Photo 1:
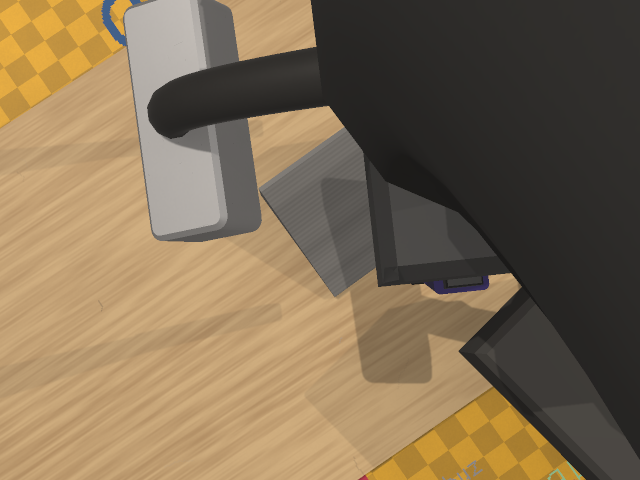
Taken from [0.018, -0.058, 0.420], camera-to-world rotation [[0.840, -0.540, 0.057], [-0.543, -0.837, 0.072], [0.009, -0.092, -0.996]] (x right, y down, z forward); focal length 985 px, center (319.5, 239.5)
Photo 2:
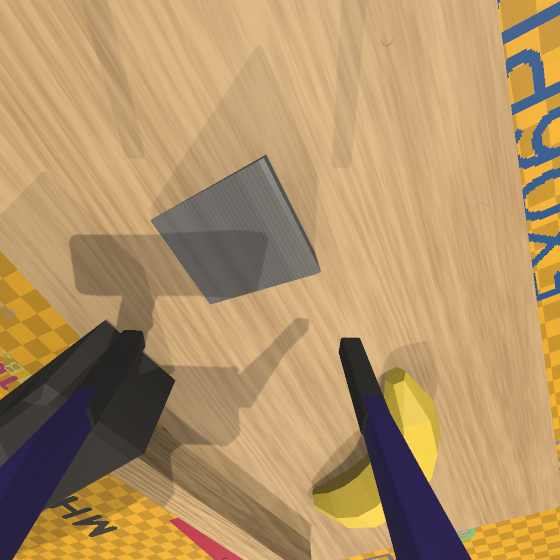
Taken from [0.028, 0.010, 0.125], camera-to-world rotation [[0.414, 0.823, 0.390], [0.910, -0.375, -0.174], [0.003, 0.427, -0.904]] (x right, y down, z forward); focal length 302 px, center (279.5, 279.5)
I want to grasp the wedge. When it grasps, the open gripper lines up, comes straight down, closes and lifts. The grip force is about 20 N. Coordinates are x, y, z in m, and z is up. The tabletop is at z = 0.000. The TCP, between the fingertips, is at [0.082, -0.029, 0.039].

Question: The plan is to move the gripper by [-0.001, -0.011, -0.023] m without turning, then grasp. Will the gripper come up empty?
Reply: Yes.

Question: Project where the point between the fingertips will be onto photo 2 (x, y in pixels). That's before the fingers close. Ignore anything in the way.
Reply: [224, 315]
